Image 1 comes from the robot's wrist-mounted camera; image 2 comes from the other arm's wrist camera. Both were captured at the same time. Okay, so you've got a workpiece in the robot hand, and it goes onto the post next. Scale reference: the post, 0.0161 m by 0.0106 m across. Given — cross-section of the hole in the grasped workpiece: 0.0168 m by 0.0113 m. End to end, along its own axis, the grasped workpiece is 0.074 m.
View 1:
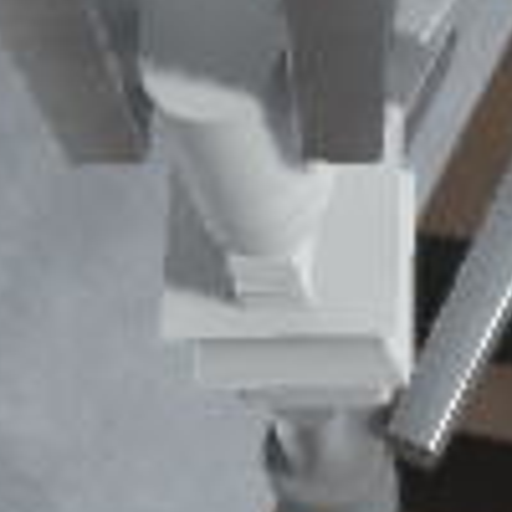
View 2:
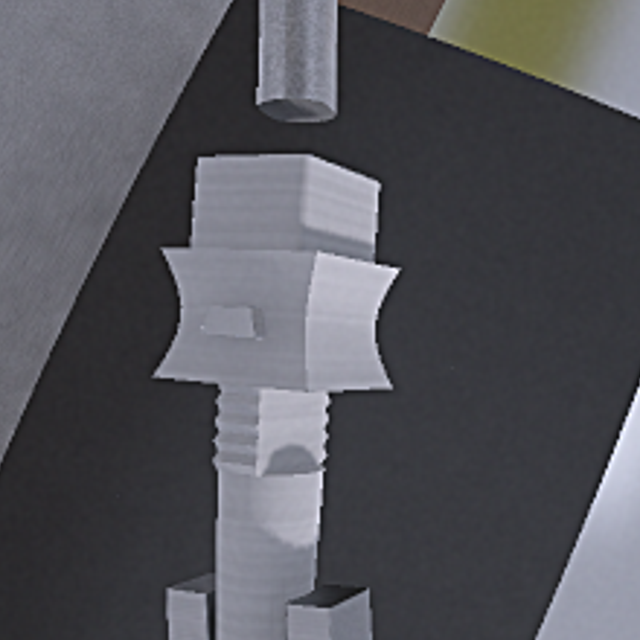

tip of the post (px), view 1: [311, 369]
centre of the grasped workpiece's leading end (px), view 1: [319, 315]
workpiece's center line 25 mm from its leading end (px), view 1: [290, 241]
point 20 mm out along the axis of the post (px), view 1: [300, 320]
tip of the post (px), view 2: [297, 110]
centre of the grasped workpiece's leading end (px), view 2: [291, 169]
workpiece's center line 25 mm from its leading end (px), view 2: [279, 338]
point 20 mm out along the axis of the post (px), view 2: [295, 239]
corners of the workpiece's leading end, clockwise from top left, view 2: [194, 156], [308, 153], [382, 182], [278, 183]
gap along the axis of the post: 10.0 mm
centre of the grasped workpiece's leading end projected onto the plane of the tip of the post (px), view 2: [293, 104]
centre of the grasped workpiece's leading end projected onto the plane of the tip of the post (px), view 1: [324, 339]
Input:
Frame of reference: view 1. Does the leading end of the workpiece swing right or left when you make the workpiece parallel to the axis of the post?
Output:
left
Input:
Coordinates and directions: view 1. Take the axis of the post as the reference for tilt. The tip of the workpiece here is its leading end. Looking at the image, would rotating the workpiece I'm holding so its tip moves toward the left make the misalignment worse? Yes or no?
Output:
No
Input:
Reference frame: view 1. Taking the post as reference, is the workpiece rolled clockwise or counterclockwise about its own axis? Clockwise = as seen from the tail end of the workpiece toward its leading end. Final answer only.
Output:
counterclockwise
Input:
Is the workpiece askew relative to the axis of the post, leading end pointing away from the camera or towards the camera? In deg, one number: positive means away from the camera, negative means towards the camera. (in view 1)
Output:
-2
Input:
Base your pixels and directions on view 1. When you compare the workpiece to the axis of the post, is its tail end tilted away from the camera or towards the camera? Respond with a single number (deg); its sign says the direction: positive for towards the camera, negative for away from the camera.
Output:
-2
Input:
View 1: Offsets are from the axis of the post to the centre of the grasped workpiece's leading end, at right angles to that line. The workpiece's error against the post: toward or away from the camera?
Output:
Away
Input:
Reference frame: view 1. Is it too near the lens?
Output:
No
